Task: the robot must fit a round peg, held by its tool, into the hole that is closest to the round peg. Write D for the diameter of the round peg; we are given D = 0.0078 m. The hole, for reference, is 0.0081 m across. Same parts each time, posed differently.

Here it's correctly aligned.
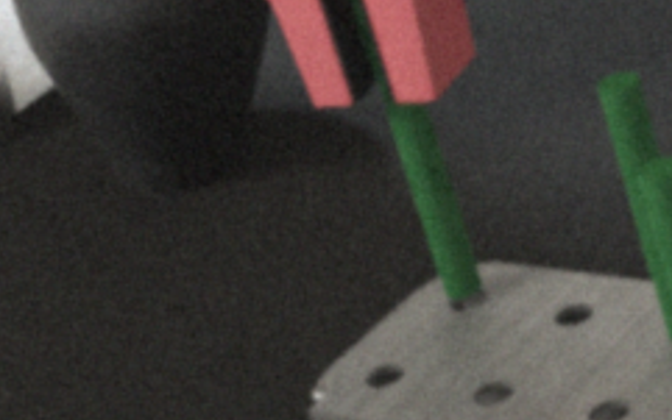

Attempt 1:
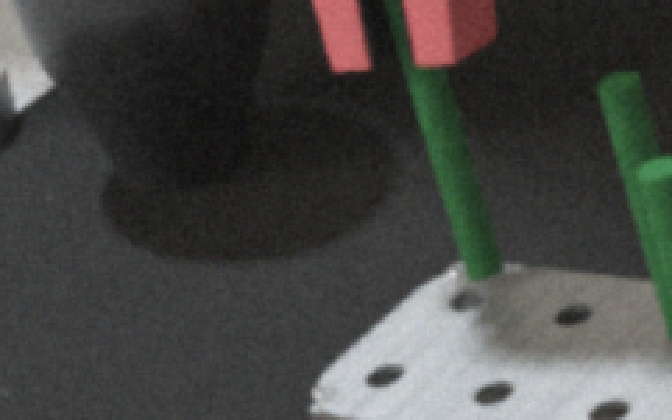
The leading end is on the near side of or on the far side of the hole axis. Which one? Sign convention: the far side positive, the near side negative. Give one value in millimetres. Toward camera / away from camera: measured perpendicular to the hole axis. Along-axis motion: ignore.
2.4
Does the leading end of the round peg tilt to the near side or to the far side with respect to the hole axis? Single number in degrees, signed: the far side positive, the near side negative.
-7
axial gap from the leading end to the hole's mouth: 3.5 mm

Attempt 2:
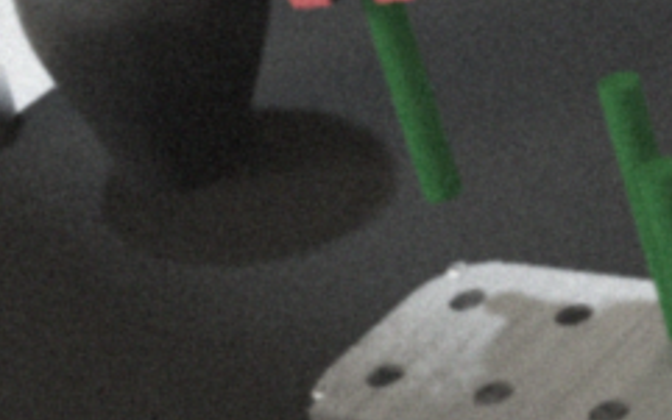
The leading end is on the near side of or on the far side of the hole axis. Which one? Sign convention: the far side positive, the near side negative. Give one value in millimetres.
2.9
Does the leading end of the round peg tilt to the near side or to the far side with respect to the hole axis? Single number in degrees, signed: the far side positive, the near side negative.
0
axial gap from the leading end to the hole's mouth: 23.3 mm

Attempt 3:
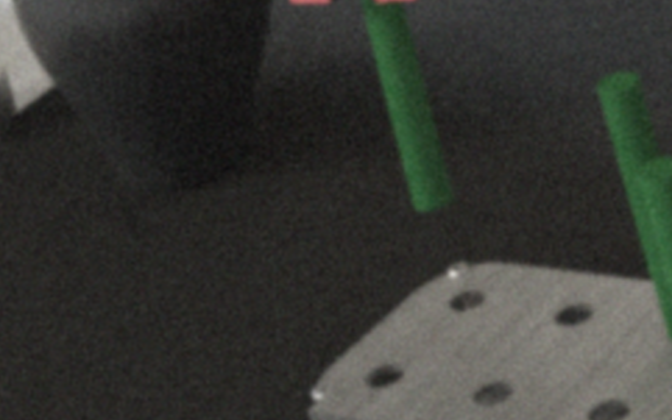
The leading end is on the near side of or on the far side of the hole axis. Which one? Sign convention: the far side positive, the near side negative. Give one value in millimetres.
-1.4
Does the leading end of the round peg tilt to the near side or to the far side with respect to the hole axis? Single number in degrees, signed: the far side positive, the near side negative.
0
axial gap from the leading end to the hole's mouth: 24.3 mm

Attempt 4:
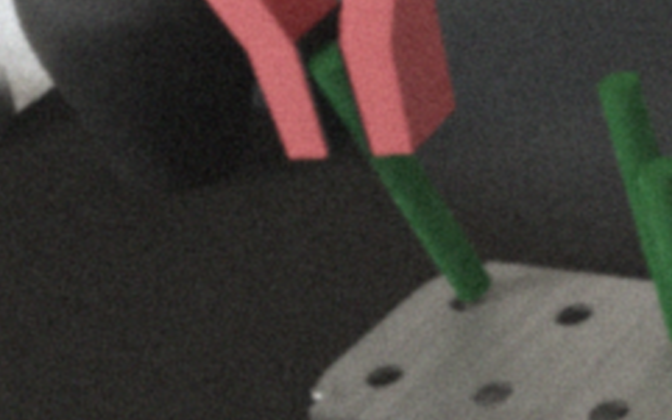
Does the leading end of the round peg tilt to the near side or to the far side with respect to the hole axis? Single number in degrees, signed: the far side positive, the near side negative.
17
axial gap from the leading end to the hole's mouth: 2.7 mm

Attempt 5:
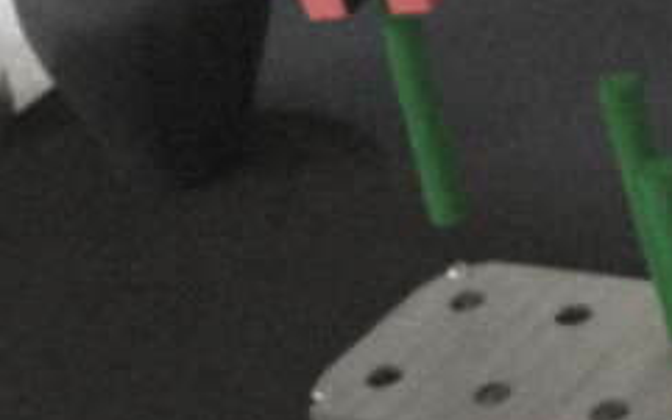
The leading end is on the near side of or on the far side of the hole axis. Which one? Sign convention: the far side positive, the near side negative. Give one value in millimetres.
3.5
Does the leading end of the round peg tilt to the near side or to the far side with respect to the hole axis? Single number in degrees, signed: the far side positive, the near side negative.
-7
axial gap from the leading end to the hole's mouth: 17.1 mm

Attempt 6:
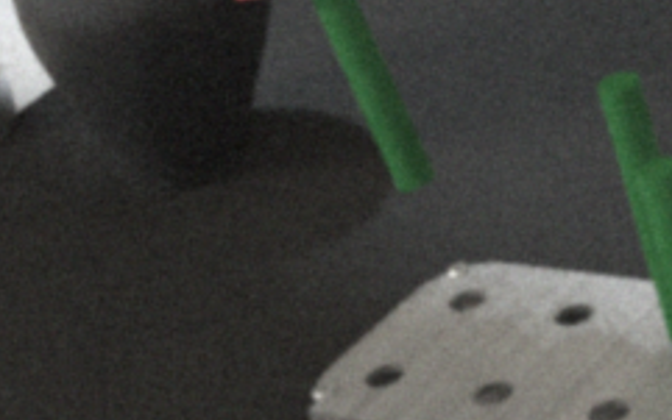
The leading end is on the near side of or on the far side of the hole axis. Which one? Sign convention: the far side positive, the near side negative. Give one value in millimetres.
-3.2
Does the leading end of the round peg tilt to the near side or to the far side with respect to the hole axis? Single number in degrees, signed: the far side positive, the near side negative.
-4
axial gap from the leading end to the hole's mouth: 30.4 mm

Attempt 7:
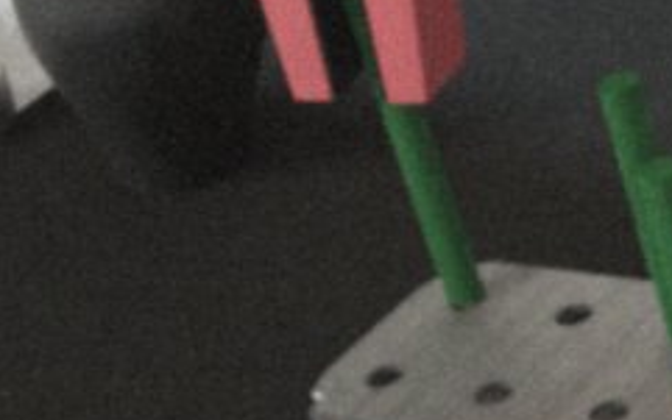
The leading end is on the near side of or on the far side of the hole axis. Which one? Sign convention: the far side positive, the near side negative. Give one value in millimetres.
0.0
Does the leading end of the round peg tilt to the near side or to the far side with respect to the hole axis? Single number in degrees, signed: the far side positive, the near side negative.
-9
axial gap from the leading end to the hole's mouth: 0.8 mm
